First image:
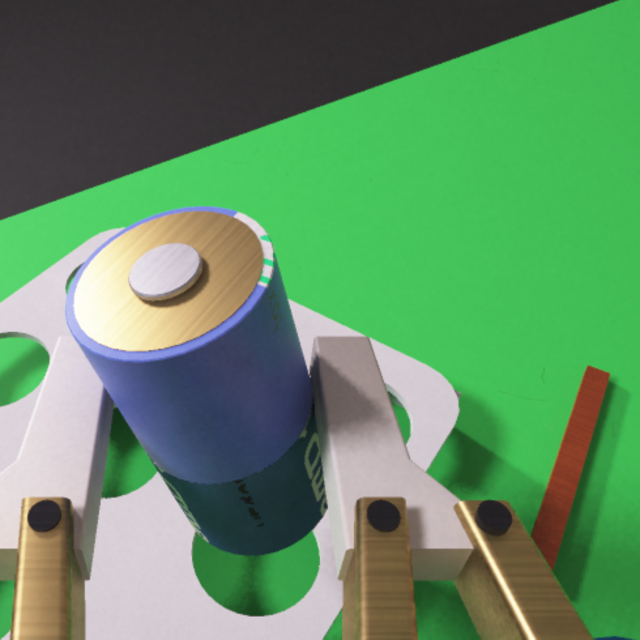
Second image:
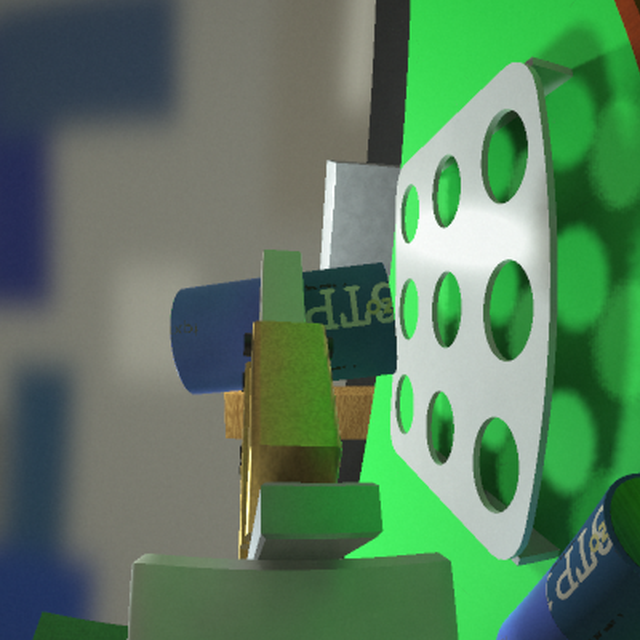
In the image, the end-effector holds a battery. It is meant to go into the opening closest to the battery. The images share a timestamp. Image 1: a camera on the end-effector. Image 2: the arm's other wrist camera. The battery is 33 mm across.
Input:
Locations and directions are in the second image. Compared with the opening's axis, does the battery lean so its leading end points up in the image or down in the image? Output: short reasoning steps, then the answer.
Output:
Leading end at (388, 317)
50 mm back along its center line: (223, 337)
If it were straight, that would be at (217, 313)
The difference has a component of 24.8 px down in the image
At about 3.39 px/mm, that's 24.8 / 3.39 = 7.3 mm
Its back end leans asin(7.3 / 50) = 8° that way, so its leading end points up in the image
=> up
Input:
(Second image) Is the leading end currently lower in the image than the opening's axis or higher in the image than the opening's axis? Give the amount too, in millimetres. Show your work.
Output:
Leading end at (388, 317), opening at (506, 310)
Gap along the axis ≈ 41.5 mm
Pushed straight in, it lands at (510, 321)
Its miss has a component of 10.9 px down in the image
Scale that way ≈ 3.09 px/mm
Offset = 10.9 / 3.09 = 3.5 mm
=> lower, 3.5 mm
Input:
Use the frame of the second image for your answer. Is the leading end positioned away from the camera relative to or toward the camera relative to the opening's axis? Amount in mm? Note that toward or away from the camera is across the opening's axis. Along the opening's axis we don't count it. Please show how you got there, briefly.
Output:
The second image: leading end at (388, 317), opening at (506, 310)
The first image: leading end at (257, 479), opening at (255, 549)
Let g be the gap along the axis, d the offset away from the second image's camera, and s the offset downward in the second image
s ≈ 3.5 mm
In the second image it looks 34.2 mm out along the axis: 0.86 g + 0.51 d - 0.01 s = 34.2
In the first image it looks 0.4 mm across the axis (right is positive): -0.81 d - 0.58 s = 0.4
Solving: g = 41.6 mm, d = -3.0 mm
=> toward, 3.0 mm
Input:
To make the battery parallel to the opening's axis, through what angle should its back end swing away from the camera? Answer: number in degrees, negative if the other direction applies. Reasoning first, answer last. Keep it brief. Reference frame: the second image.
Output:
If it were straight, the battery would be seen about 74° from end-on
It's seen about 84° from end-on
Its back end leans 84 - 74 = 10° away from the camera, so its leading end points toward the camera
=> -10
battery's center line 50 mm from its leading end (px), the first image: (188, 322)
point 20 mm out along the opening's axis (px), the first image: (255, 510)
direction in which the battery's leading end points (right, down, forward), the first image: [0.27, 0.70, 0.67]
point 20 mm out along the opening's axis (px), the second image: (451, 308)
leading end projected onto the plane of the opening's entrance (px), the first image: (257, 567)
